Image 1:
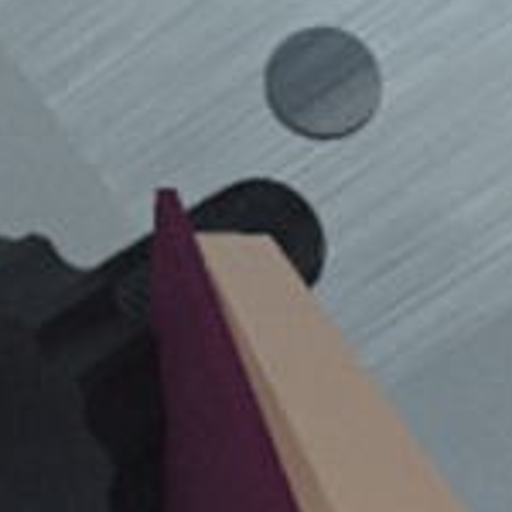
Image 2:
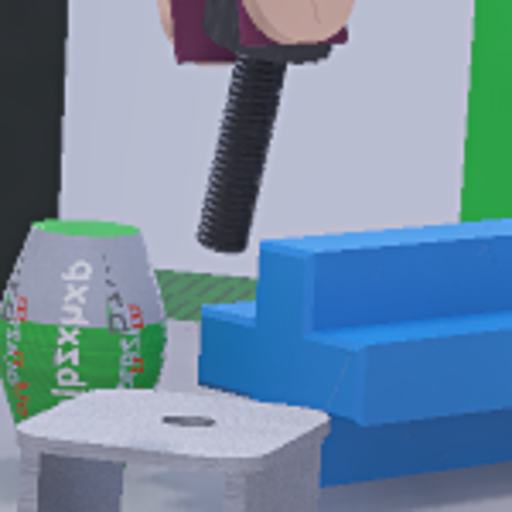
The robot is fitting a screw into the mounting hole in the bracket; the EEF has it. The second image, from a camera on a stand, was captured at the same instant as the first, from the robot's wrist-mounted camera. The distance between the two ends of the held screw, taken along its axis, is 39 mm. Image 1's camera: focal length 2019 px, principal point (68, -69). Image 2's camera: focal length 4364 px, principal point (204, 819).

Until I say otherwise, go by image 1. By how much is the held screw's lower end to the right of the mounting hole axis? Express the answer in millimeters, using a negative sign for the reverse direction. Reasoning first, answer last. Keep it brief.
Leading end at (265, 239), mounting hole at (322, 83)
Gap along the axis ≈ 26.5 mm
Pushed straight in, it lands at (307, 129)
Its miss has a component of 14.2 px to the left
Scale that way ≈ 14.01 px/mm
Offset = 14.2 / 14.01 = 1.0 mm
Answer: -1.0
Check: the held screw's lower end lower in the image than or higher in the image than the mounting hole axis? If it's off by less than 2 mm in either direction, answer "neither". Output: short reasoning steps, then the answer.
Leading end at (265, 239), mounting hole at (322, 83)
Gap along the axis ≈ 26.5 mm
Pushed straight in, it lands at (307, 129)
Its miss has a component of 46.5 px toward the bottom of the picture
Scale that way ≈ 13.6 px/mm
Offset = 46.5 / 13.6 = 3.4 mm
Answer: Lower
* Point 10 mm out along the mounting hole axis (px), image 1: (309, 117)
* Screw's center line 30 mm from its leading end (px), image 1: (22, 413)
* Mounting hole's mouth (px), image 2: (189, 421)
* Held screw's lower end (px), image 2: (221, 243)
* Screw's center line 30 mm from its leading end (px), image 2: (263, 52)
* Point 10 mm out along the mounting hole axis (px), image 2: (192, 354)
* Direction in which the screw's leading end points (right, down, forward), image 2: [-0.20, 0.86, 0.48]
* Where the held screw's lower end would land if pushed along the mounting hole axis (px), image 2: (211, 421)
